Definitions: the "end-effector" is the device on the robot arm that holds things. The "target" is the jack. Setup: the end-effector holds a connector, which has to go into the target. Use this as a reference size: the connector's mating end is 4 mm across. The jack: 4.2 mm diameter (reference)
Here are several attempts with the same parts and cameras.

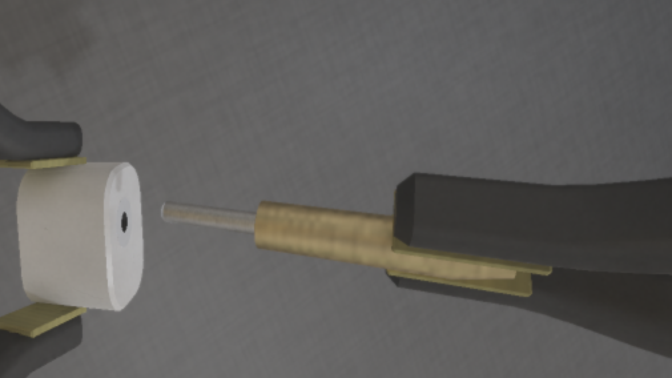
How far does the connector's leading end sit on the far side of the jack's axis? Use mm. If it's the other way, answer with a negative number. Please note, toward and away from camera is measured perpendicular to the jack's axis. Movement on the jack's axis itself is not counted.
-5.4
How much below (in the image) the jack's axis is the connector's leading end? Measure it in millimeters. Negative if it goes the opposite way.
-2.5
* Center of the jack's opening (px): (124, 222)
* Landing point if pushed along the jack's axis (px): (115, 209)

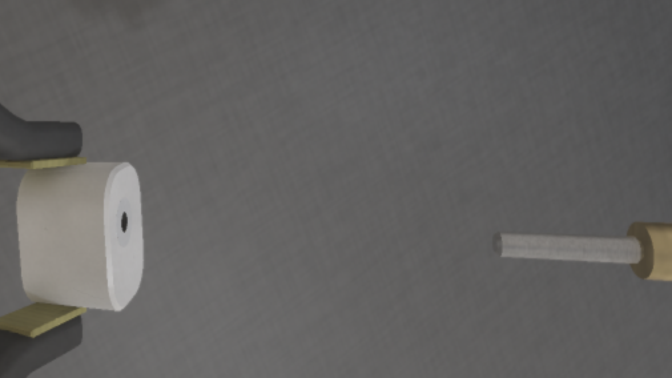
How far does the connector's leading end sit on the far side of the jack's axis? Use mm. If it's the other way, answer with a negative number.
-0.9
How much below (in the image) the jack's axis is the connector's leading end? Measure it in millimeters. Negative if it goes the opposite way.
0.9
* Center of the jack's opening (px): (124, 222)
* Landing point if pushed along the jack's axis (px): (122, 226)

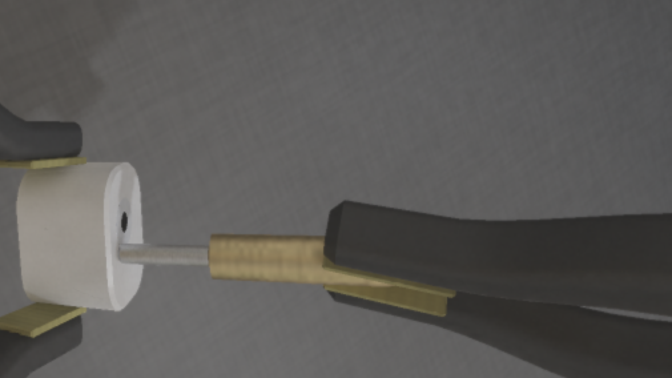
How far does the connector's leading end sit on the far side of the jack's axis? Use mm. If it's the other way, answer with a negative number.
-2.7
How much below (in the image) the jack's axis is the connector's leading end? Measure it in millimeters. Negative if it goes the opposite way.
6.2
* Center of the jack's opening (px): (124, 222)
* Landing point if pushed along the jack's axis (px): (118, 253)

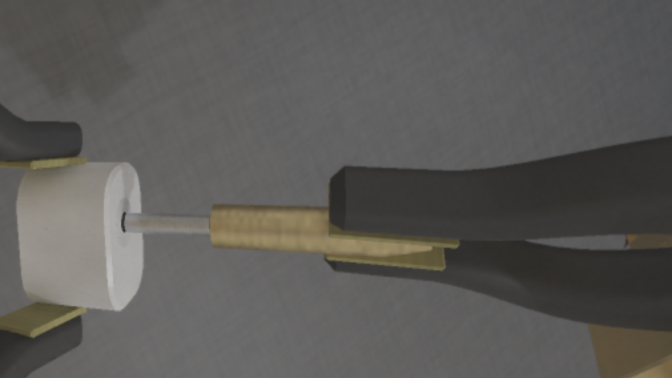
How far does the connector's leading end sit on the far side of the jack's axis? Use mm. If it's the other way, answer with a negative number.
0.0
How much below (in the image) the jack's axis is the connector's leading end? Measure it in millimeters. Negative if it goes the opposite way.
0.0
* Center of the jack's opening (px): (124, 222)
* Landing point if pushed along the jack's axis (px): (124, 222)

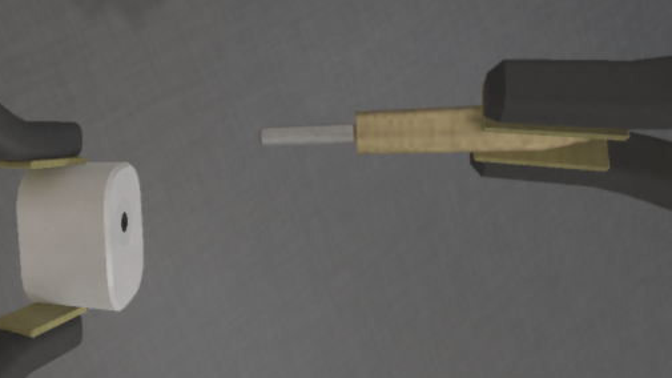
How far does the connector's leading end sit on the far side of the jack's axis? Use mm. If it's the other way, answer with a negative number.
10.2
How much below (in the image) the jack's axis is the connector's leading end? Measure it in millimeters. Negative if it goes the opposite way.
-17.8
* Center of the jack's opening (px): (124, 222)
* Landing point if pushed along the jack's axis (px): (139, 138)
